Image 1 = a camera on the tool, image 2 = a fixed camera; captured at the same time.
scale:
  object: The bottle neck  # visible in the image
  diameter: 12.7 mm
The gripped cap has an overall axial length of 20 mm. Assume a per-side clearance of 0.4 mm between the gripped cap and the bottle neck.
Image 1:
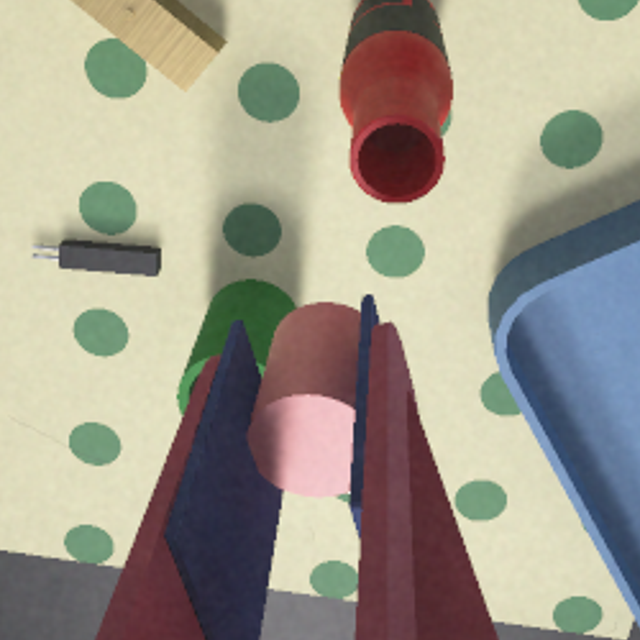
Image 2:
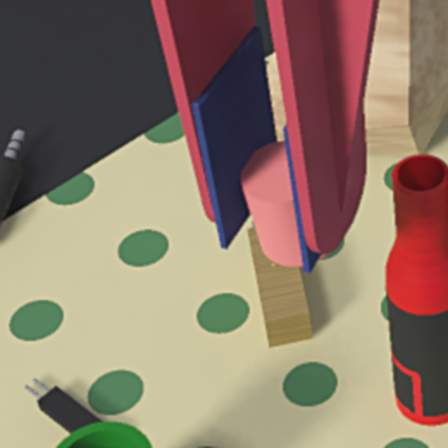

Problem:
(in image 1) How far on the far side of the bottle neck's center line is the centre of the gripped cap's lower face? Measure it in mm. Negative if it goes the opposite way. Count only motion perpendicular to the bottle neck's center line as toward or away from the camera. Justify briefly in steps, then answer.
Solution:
Image 1: leading end at [329, 348], bottle neck at [396, 160]
Image 2: leading end at [301, 235], bottle neck at [421, 173]
Let g be the gap along the axis, d the offset away from image 1's camera, and s the offset to the right in image 1
s ≈ -7.4 mm
In image 1 it looks 26.7 mm out along the axis: 0.36 g + 0.93 d + 0.08 s = 26.7
In image 2 it looks -11.2 mm out along the axis: 0.7 g - 0.53 d - 0.47 s = -11.2
Solving: g = 1.0 mm, d = 29.0 mm
So: 29.0
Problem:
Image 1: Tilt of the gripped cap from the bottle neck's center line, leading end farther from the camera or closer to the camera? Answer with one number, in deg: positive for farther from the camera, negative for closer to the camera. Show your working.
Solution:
Leading end at [329, 348]
10 mm back along its center line: [321, 395]
If it were straight, that would be at [324, 390]
The difference has a component of 5.0 px farther from the camera
At about 6.36 px/mm, that's 5.0 / 6.36 = 0.8 mm
Its back end leans asin(0.8 / 10) = 5° that way, so its leading end points closer to the camera
So: -5
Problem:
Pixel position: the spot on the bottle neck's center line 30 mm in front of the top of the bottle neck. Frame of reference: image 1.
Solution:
[398, 267]
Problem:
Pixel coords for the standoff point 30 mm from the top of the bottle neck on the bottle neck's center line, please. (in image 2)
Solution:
[415, 67]
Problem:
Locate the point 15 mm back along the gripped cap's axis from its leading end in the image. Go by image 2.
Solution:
[287, 186]
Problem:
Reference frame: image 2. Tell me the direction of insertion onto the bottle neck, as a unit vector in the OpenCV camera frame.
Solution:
[-0.03, 0.73, 0.68]
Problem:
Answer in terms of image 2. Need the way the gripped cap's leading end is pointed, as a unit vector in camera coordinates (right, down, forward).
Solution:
[0.05, 0.70, 0.71]
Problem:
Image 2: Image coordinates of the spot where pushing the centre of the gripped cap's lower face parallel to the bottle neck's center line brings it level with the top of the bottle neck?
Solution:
[301, 238]
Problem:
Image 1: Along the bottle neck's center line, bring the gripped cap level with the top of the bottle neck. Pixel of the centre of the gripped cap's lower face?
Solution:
[329, 345]
